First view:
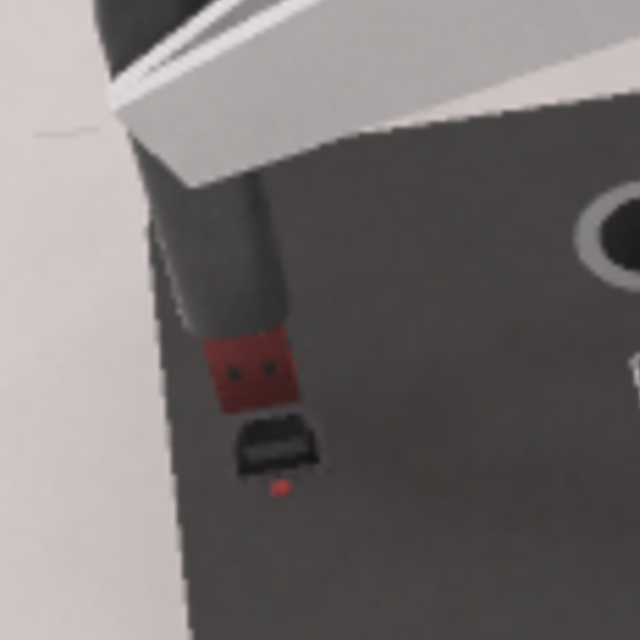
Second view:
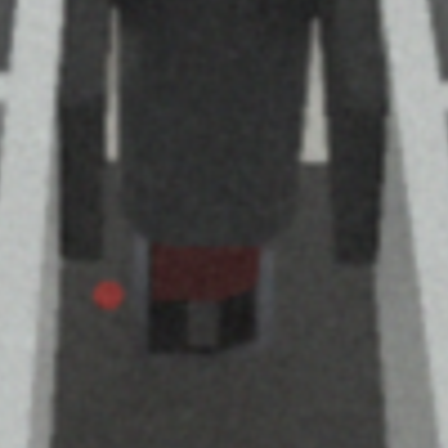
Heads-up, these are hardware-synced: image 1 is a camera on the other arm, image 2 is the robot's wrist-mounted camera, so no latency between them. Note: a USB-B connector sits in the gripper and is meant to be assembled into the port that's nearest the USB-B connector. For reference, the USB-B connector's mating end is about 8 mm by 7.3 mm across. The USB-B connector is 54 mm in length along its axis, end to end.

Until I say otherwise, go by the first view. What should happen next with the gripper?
It's lined up and straight, so guide it straight in.
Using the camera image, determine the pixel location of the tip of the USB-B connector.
(259, 385)
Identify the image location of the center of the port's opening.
(275, 444)
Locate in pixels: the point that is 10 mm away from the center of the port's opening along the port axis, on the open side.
(257, 376)
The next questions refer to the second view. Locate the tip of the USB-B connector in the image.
(205, 248)
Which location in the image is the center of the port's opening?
(202, 298)
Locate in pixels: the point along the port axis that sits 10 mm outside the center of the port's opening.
(205, 242)
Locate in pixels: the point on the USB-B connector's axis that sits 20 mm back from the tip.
(210, 121)
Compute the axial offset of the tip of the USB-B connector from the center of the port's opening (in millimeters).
9
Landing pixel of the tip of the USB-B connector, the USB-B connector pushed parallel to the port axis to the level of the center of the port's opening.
(202, 297)
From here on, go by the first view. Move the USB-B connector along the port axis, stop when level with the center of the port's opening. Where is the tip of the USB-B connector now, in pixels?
(274, 444)
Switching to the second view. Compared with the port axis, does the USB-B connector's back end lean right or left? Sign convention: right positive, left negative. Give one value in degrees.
-0.4
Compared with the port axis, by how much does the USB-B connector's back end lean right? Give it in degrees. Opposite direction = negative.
-0.4
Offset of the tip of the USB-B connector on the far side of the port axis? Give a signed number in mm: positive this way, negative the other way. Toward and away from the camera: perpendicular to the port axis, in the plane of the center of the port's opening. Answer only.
0
